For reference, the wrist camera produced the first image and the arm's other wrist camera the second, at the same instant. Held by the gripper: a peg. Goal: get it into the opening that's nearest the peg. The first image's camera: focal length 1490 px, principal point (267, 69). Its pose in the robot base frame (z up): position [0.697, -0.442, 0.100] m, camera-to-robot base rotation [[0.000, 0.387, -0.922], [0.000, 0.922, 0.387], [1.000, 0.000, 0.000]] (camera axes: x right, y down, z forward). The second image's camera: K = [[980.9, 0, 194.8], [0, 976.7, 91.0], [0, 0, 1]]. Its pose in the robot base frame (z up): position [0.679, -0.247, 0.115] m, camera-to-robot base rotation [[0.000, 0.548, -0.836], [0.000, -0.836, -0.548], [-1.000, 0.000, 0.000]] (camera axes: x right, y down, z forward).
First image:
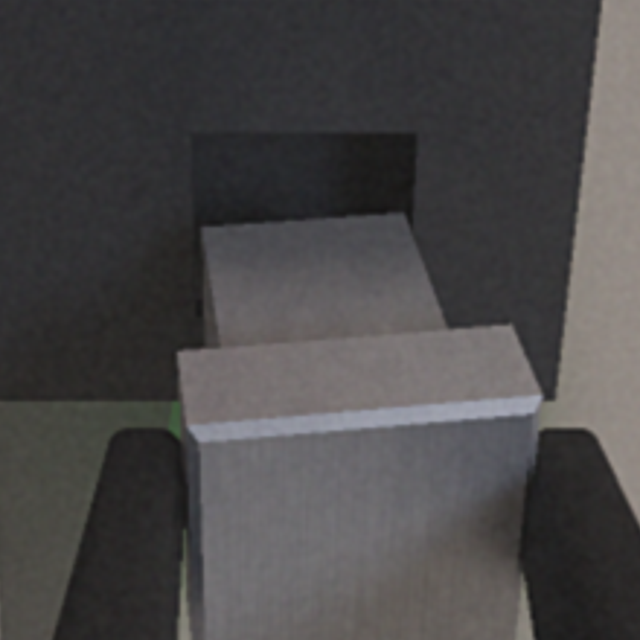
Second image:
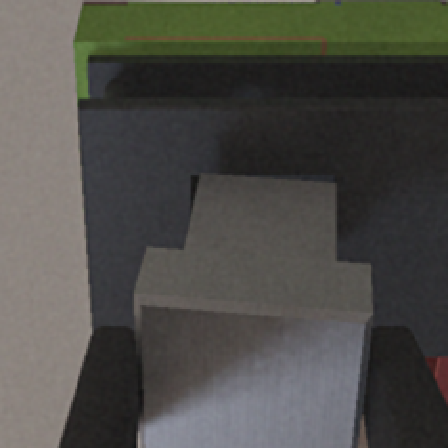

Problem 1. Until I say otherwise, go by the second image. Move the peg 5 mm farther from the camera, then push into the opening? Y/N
No. Swing the peg's rear end 7° right, pivoting on its tip. Then make that move, and guide it straight in.
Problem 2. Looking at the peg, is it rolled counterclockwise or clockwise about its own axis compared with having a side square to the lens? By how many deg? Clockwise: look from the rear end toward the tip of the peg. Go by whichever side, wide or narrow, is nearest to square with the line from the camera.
Counterclockwise, 3°
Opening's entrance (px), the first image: (302, 227)
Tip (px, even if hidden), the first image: (302, 301)
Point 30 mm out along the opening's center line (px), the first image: (309, 407)
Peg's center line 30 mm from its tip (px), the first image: (349, 496)
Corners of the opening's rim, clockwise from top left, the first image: (189, 132), (418, 132), (407, 316), (194, 316)
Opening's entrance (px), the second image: (261, 234)
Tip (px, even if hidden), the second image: (265, 231)
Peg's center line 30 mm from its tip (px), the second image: (252, 359)
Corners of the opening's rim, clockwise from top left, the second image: (190, 174), (337, 174), (328, 290), (190, 290)
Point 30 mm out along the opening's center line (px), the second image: (273, 356)
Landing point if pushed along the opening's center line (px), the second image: (263, 209)
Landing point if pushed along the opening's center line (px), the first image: (301, 266)
